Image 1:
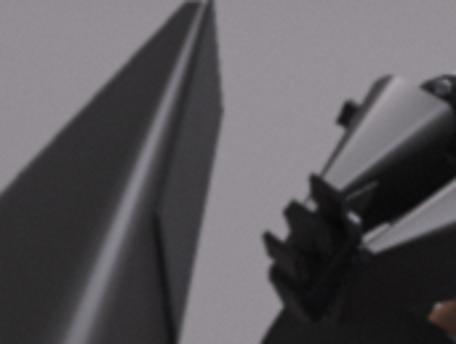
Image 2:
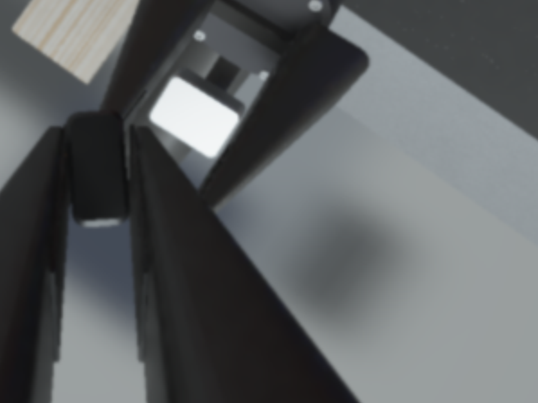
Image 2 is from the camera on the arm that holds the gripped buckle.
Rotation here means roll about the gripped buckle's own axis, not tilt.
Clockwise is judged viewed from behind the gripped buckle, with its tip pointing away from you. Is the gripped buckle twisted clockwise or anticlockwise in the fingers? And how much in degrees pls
anticlockwise, 4°

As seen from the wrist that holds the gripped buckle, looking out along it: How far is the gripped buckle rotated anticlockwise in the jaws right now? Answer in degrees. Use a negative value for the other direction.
4
